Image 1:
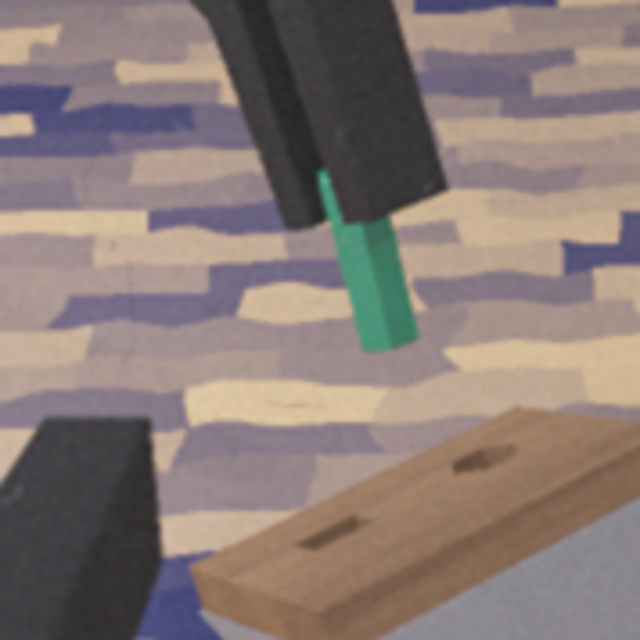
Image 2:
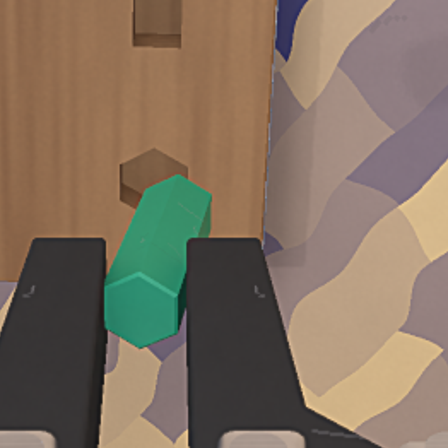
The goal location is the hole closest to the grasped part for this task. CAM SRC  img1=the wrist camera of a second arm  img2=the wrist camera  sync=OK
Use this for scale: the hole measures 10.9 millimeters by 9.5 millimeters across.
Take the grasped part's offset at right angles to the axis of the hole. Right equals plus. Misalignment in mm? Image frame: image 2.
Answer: 4 mm
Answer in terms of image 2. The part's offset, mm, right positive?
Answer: 4 mm
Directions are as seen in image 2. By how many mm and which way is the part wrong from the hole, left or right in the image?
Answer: 4 mm right
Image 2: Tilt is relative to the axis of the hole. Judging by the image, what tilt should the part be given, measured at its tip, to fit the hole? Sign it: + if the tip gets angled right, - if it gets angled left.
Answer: -8.1°
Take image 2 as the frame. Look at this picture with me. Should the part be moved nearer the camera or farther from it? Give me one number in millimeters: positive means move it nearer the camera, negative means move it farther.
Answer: -7 mm
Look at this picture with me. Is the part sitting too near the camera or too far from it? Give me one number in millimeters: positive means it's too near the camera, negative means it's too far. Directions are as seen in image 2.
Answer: +7 mm
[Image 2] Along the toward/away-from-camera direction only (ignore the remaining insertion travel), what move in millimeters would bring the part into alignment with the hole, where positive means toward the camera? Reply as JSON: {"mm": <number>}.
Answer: {"mm": -7}
